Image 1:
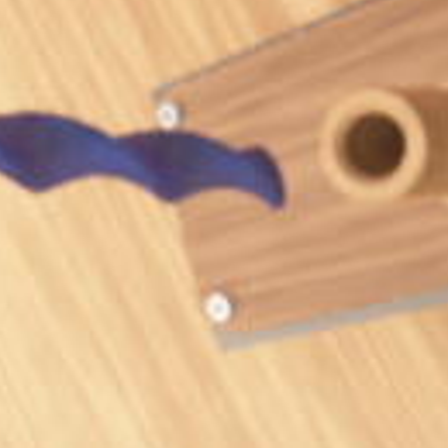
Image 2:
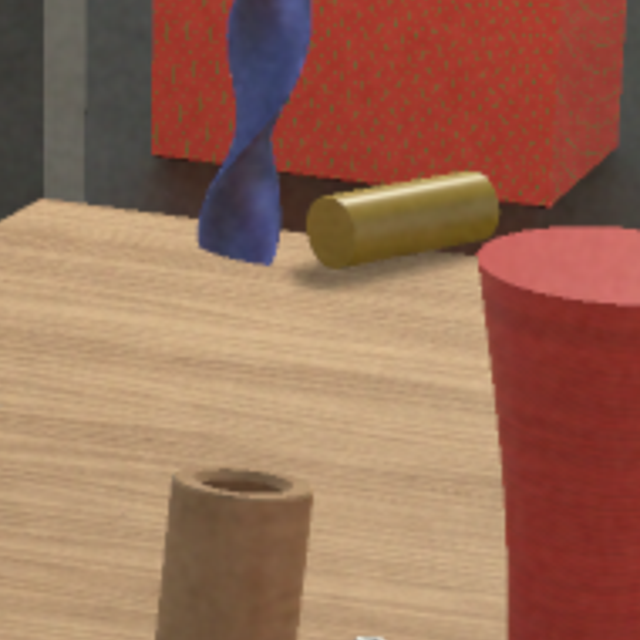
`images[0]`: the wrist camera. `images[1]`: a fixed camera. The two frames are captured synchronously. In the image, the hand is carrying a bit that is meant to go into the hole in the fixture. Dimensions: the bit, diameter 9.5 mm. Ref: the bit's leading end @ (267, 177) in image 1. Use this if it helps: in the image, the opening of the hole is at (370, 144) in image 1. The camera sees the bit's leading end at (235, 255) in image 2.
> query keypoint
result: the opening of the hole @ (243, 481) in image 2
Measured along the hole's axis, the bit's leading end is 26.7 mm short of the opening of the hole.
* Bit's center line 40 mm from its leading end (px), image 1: (61, 155)
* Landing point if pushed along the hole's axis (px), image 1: (381, 171)

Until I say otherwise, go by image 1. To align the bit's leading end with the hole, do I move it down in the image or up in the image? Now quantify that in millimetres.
Up, 4 mm

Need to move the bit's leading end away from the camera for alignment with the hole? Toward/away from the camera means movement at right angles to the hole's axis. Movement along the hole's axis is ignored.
Yes

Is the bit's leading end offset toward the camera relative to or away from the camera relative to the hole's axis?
Toward
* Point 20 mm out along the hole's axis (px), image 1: (286, 147)
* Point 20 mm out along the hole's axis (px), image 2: (261, 317)
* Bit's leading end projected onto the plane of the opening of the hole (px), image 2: (211, 474)

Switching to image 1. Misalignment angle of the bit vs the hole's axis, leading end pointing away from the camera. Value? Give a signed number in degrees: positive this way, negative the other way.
+1

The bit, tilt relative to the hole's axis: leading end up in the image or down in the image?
Down

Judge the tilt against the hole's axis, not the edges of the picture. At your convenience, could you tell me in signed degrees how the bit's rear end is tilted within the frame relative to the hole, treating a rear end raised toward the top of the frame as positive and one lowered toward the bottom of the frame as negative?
+5°

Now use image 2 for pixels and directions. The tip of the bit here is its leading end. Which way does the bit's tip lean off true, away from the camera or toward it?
Away
